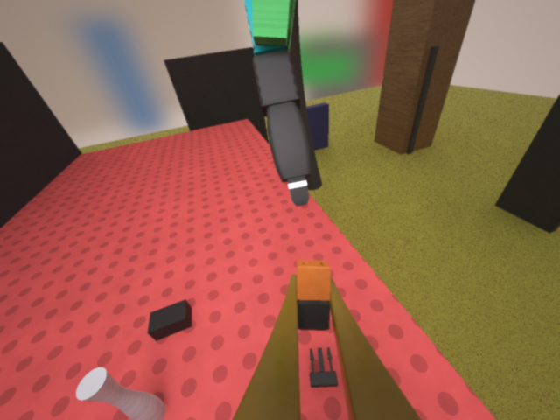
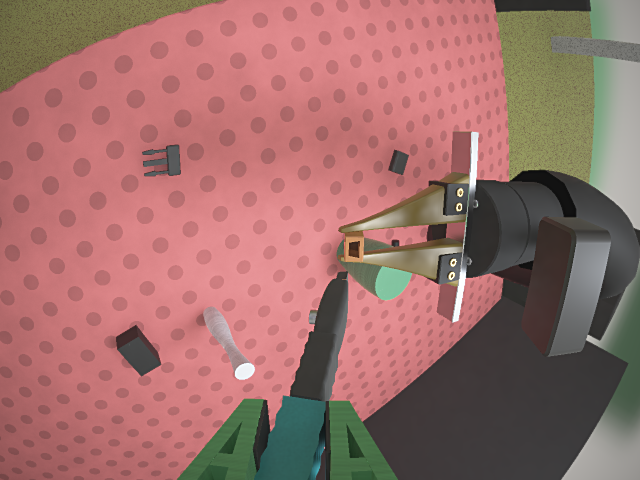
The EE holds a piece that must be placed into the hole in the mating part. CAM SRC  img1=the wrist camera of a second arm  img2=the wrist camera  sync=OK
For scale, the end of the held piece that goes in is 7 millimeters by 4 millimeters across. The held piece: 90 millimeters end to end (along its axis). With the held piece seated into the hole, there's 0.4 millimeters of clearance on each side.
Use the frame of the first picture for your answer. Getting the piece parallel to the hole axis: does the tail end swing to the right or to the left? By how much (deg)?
13° right

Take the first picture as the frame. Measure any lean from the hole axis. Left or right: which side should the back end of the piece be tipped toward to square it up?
Right
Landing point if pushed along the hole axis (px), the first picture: (300, 259)
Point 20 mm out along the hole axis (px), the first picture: (313, 210)

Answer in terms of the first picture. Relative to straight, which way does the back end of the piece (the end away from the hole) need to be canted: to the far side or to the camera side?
Camera side

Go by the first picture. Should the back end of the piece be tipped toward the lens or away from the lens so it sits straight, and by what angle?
Toward the lens, 8°
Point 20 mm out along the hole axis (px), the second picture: (356, 264)

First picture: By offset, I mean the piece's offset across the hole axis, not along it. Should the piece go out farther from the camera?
No

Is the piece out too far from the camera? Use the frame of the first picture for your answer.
Yes
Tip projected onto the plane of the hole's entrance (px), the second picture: (343, 258)
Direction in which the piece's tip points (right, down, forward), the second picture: [0.20, -0.46, 0.87]
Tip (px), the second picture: (343, 275)
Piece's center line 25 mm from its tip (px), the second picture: (333, 316)
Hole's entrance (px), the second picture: (354, 249)
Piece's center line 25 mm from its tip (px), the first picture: (289, 145)
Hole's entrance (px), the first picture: (312, 263)
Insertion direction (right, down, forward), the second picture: [0.05, -0.27, 0.96]
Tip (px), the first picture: (301, 205)

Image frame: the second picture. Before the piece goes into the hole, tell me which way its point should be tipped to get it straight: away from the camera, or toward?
Away

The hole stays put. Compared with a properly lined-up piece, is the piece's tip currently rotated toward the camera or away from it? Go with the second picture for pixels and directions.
The tip is rotated 11° toward the camera.
